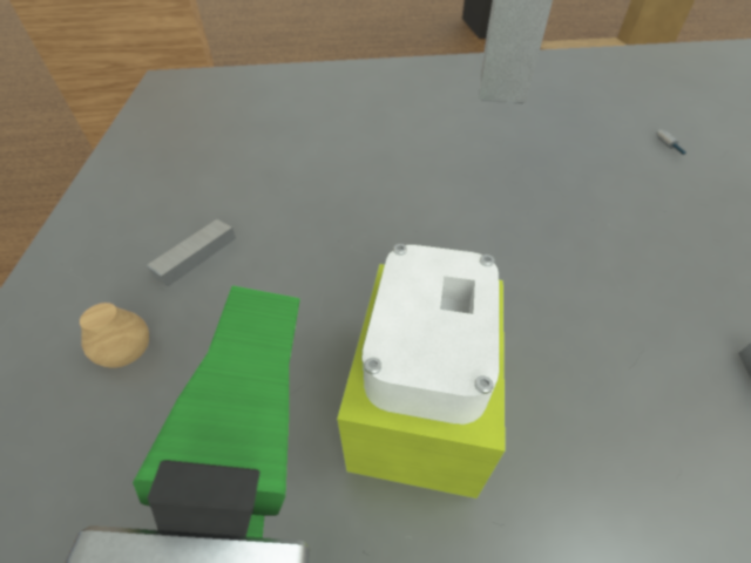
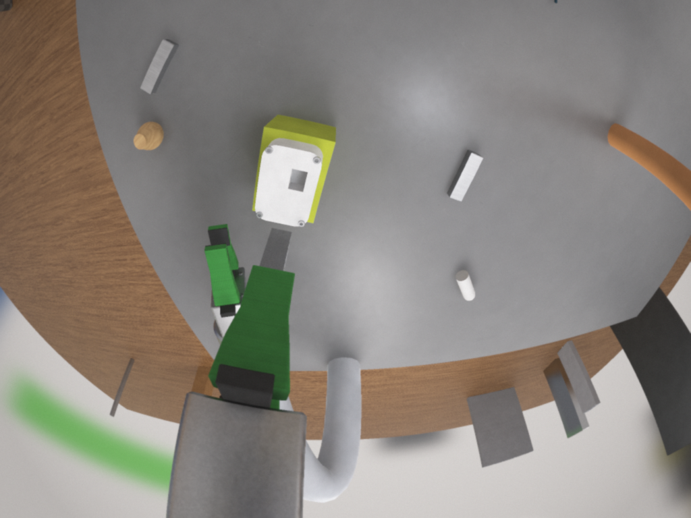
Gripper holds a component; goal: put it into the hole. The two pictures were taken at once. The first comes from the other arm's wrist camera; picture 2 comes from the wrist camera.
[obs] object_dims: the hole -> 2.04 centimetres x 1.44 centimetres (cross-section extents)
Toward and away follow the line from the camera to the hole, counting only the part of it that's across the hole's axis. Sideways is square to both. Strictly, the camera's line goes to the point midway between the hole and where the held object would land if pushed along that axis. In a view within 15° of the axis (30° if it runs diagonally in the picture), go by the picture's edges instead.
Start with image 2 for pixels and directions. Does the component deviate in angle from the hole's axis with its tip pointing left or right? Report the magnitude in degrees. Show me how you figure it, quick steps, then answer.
Tip at (280, 241)
20 mm back along its center line: (274, 262)
If it were straight, that would be at (274, 262)
The difference has a component of 0.0 px right
At about 1.76 px/mm, that's 0.0 / 1.76 = 0.0 mm
Its rear end leans asin(0.0 / 20) = 0° that way
So: 0 degrees
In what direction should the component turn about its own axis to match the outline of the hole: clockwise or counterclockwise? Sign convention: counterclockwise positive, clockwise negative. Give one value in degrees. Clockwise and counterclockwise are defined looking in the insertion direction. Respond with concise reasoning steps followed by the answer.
Across its tip, its midline runs from (271, 239) to (288, 242)
Matched to the hole, that would run from (271, 239) to (288, 242)
So it's rolled about 0°
So: 0
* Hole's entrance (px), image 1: (458, 294)
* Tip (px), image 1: (501, 89)
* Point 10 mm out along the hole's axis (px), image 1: (461, 279)
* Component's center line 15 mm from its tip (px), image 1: (513, 30)
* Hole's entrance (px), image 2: (297, 180)
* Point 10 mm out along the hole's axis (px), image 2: (296, 185)
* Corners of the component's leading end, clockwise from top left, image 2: (273, 228), (290, 232), (286, 252), (270, 249)
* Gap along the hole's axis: 89.7 mm
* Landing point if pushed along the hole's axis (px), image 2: (297, 181)
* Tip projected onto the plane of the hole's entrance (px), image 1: (458, 295)
